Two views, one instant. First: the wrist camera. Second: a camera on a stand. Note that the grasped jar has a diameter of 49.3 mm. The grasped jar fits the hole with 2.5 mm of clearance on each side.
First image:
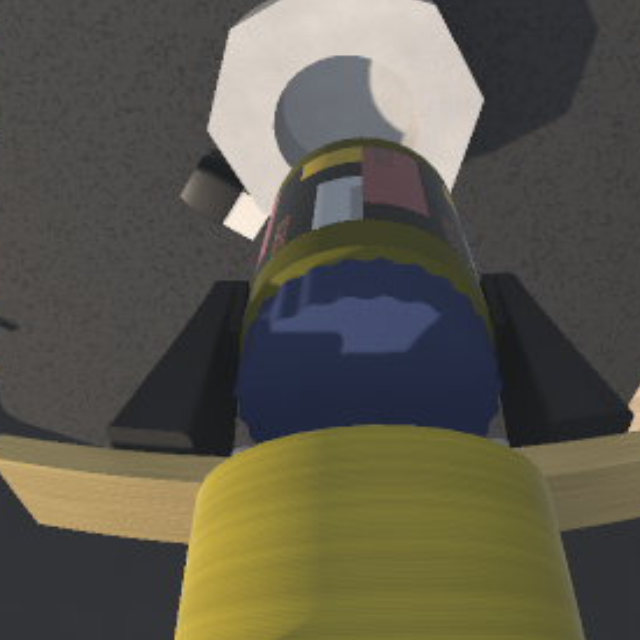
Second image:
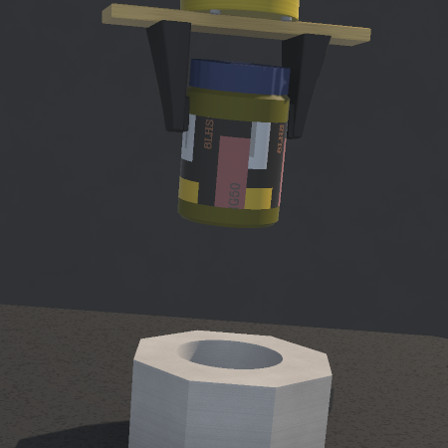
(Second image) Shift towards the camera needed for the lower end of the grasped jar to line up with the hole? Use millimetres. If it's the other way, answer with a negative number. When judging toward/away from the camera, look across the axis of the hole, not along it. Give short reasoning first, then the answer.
The second image: leading end at (227, 219), hole at (229, 354)
The first image: leading end at (363, 219), hole at (346, 126)
Let g be the gap along the axis, d the offset away from the second image's camera, and s the offset to the right in the second image
s ≈ -6.2 mm
In the second image it looks 65.4 mm out along the axis: 0.97 g + 0.26 d = 65.4
In the first image it looks 25.4 mm out along the axis: 0.32 g + 0.92 d - 0.23 s = 25.4
Solving: g = 66.7 mm, d = 2.9 mm
Answer: 2.9
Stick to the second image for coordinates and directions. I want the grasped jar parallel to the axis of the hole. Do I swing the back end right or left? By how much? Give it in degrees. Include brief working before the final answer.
Leading end at (227, 219)
50 mm back along its center line: (236, 114)
If it were straight, that would be at (235, 114)
The difference has a component of 0.7 px right
At about 2.11 px/mm, that's 0.7 / 2.11 = 0.3 mm
Its back end leans asin(0.3 / 50) = 0° that way
Answer: 0 deg
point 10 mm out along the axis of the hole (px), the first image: (346, 135)
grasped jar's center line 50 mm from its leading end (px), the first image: (366, 327)
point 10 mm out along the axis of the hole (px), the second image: (230, 334)
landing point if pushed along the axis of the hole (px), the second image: (217, 351)
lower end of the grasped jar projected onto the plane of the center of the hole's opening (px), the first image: (361, 137)
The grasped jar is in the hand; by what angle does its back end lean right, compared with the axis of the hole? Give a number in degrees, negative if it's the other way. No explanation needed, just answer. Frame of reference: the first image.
0
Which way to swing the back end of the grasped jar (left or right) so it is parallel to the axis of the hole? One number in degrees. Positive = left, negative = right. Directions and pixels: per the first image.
0
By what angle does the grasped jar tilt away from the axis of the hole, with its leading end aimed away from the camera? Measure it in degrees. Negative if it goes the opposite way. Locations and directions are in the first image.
1
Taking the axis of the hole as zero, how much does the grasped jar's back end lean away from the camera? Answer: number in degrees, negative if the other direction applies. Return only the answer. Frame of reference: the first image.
-1
